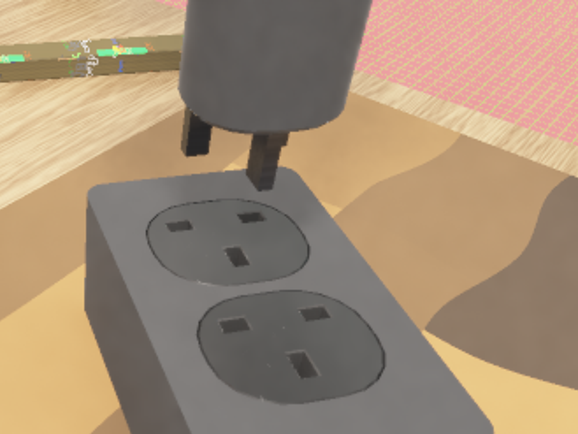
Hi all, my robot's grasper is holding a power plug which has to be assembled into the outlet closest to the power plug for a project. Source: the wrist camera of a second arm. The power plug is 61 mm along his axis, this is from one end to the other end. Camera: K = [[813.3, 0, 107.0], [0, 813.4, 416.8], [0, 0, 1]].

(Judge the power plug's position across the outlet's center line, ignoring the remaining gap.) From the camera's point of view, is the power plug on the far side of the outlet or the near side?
The near side
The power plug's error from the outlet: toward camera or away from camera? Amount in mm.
Toward camera, 4 mm.
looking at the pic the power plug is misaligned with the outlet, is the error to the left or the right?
to the right
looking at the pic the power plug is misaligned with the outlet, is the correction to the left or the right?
to the left
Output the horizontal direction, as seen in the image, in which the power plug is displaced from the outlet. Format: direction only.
right
